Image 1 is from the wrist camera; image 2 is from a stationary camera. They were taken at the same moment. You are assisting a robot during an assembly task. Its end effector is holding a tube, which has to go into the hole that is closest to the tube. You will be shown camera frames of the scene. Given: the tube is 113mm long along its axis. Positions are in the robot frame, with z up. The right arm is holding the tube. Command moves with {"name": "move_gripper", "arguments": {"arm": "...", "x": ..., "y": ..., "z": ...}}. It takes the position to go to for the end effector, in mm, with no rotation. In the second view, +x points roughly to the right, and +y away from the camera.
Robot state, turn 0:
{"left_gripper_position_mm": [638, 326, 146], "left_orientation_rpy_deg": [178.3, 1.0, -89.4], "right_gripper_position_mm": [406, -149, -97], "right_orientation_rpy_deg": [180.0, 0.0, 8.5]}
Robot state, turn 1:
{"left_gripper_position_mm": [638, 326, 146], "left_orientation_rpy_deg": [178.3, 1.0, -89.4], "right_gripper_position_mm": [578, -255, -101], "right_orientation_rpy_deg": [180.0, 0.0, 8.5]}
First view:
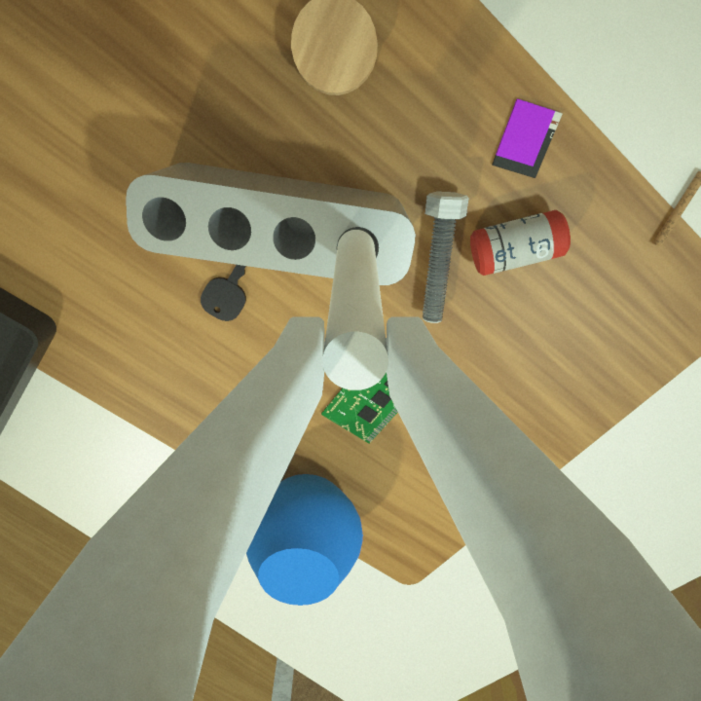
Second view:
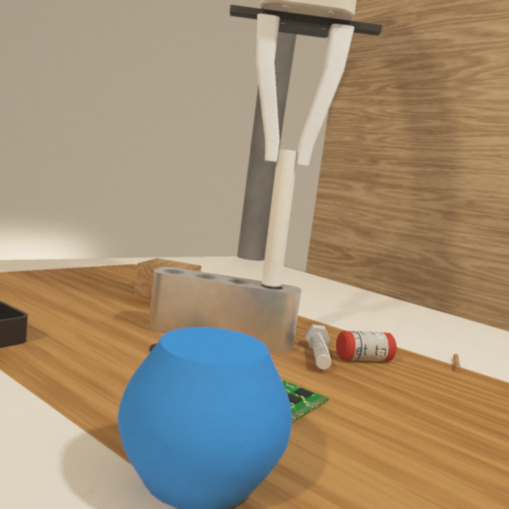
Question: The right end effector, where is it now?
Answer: [578, -255, -101]
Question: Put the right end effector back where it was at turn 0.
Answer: {"name": "move_gripper", "arguments": {"arm": "right", "x": 406, "y": -149, "z": -97}}
